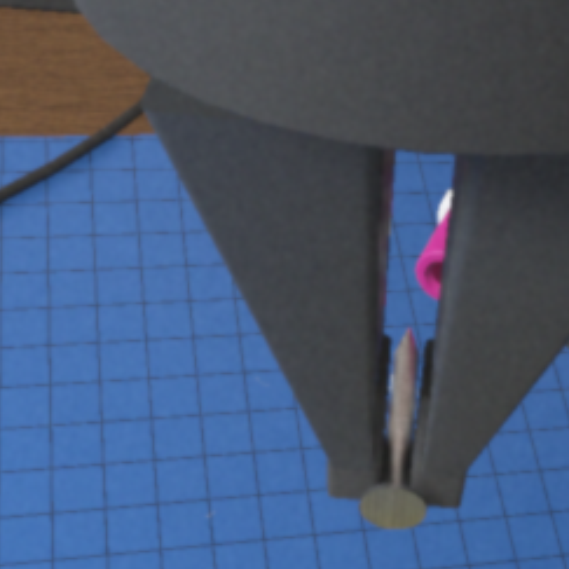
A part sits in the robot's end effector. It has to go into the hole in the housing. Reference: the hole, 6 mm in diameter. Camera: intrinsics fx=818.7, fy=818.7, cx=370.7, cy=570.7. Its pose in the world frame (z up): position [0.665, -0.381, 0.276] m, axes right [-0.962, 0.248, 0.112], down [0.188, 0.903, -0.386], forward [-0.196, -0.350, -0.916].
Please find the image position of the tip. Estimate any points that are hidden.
(409, 329)
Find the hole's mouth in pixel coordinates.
(444, 279)
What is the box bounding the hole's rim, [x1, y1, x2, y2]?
[429, 265, 459, 292]
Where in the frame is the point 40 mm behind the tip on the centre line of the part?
(394, 496)
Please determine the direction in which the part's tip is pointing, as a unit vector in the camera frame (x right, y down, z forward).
[0.09, -0.84, 0.54]
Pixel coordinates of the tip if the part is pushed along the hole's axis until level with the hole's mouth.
(431, 288)
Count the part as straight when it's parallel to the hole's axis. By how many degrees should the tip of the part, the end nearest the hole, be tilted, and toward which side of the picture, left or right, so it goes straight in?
15° to the right
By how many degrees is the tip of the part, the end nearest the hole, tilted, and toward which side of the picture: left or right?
15° to the left
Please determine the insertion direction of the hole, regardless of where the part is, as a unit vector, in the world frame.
[-0.61, -0.79, -0.04]
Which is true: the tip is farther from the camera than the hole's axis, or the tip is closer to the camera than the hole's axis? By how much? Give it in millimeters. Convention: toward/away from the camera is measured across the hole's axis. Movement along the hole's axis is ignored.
Farther, 4 mm
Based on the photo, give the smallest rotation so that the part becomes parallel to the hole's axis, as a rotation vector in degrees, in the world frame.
[-5, 5, -17]
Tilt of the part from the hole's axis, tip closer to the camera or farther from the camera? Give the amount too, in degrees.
Farther, 10 degrees
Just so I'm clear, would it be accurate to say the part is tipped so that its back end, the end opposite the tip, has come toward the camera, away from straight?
Yes
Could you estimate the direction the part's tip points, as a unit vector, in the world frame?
[-0.35, -0.92, -0.17]
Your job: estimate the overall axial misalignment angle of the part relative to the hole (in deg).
18 degrees
